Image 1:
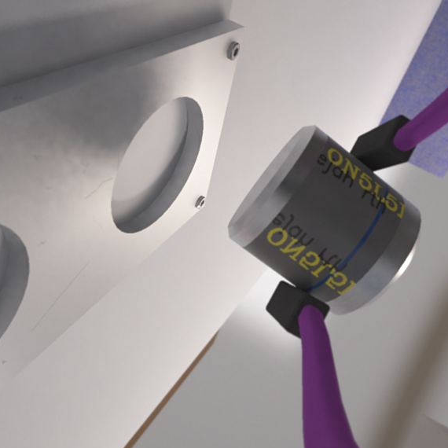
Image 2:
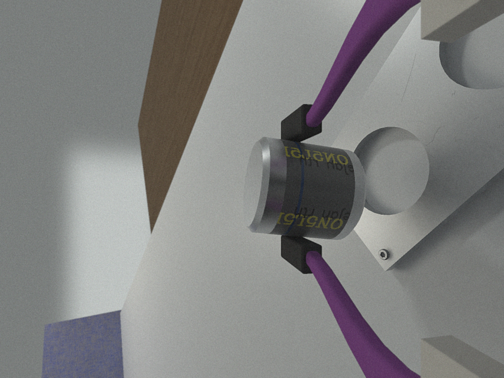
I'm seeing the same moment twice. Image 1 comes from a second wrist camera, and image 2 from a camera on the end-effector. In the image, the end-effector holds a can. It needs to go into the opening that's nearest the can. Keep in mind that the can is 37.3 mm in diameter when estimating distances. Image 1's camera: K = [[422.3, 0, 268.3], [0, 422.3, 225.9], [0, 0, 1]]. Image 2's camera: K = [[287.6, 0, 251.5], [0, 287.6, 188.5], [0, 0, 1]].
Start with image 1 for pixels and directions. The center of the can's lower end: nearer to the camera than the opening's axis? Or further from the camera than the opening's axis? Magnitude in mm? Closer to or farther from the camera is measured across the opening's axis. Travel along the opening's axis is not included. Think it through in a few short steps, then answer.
Image 1: leading end at [265, 177], opening at [162, 167]
Image 2: leading end at [342, 195], opening at [383, 171]
Let g be the gap along the axis, d the offset away from image 1's camera, and s the offset downward in image 1
s ≈ -10.5 mm
In image 1 it looks 24.3 mm out along the axis: 0.91 g + 0.42 d + 0.02 s = 24.3
In image 2 it looks 14.8 mm out along the axis: 0.58 g + 0.79 d + 0.2 s = 14.8
Solving: g = 25.8 mm, d = 2.4 mm
So: further, 2.4 mm
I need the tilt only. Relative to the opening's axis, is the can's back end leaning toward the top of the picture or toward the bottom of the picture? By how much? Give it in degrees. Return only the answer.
down, 9°
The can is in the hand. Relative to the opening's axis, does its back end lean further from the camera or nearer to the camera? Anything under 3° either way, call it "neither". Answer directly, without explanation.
further
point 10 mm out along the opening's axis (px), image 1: [193, 184]
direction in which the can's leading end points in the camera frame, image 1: [-0.79, -0.59, -0.16]
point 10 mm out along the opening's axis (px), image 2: [369, 170]
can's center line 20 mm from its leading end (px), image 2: [297, 189]
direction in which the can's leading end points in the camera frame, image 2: [0.97, 0.12, 0.20]
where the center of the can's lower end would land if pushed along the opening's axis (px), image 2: [382, 194]
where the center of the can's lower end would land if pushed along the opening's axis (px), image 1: [183, 135]
